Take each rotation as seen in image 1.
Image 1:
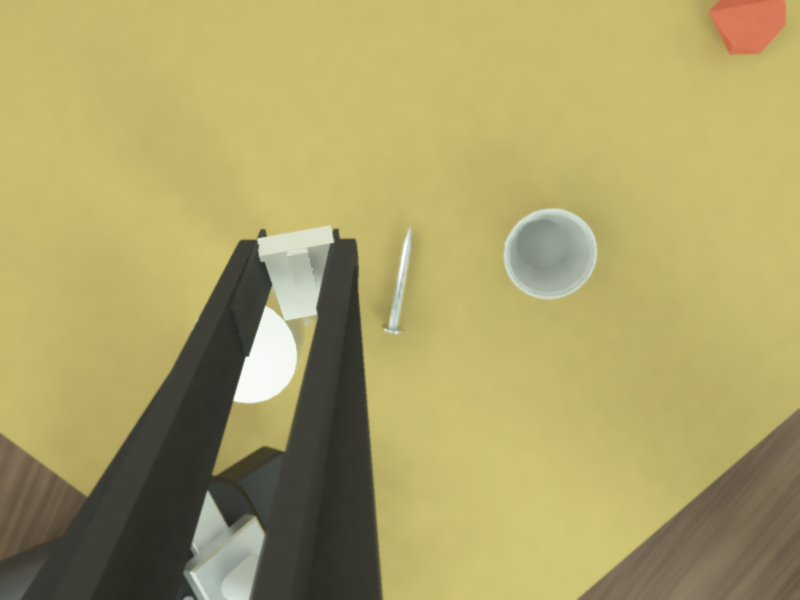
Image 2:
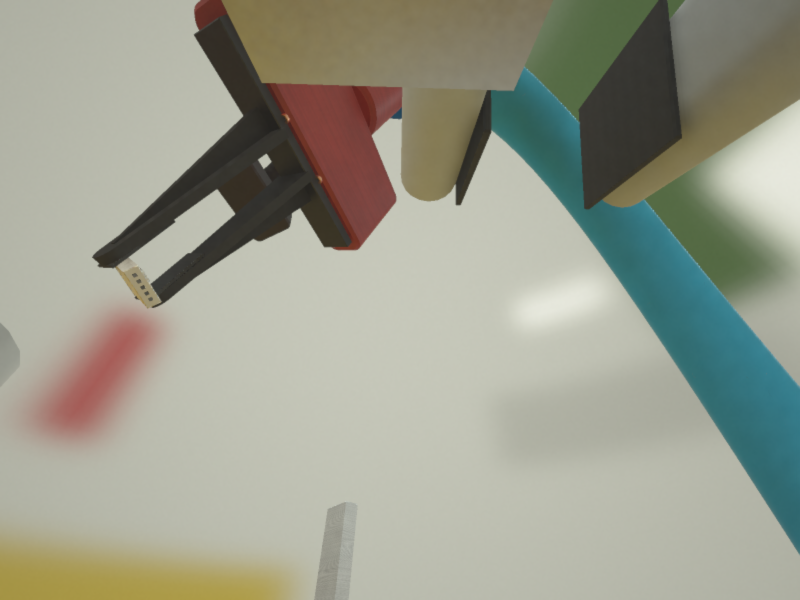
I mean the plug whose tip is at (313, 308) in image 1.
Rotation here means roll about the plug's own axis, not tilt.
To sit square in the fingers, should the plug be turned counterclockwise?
no

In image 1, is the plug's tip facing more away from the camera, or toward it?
away
